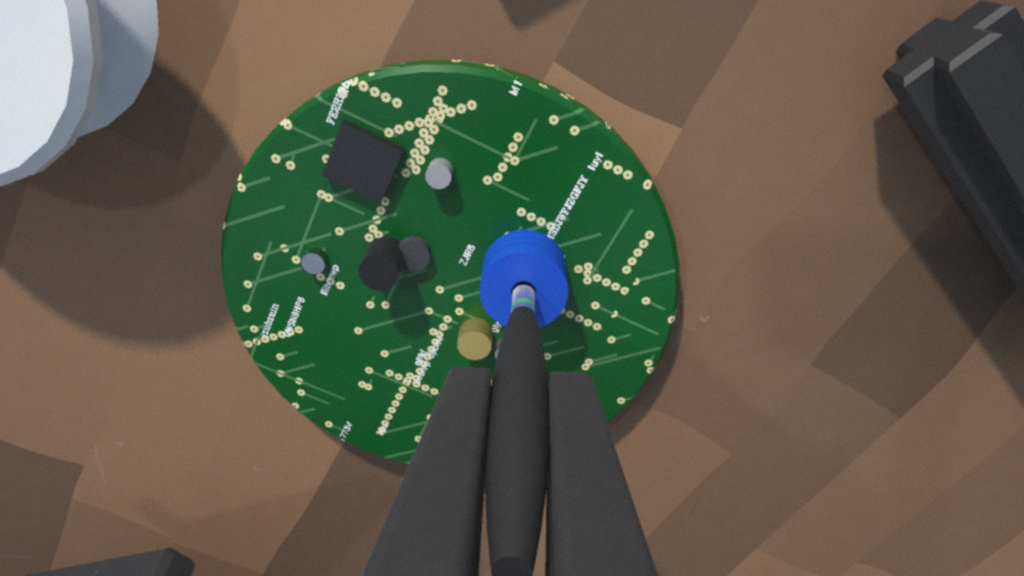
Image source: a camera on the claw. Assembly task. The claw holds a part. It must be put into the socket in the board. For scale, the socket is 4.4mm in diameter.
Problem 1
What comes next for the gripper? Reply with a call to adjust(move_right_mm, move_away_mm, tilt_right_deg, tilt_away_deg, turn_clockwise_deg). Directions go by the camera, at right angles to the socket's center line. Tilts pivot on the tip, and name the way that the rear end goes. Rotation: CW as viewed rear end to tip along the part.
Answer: adjust(0.0, 0.2, 0, 4, 0)
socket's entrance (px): (523,292)
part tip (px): (523,294)
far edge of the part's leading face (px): (523,305)
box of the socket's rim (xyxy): [511, 281, 536, 303]
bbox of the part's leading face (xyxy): [512, 284, 535, 305]
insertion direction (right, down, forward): [0.03, -0.48, 0.88]
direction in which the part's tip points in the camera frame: [0.03, -0.42, 0.91]
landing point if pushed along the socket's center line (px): (523,291)
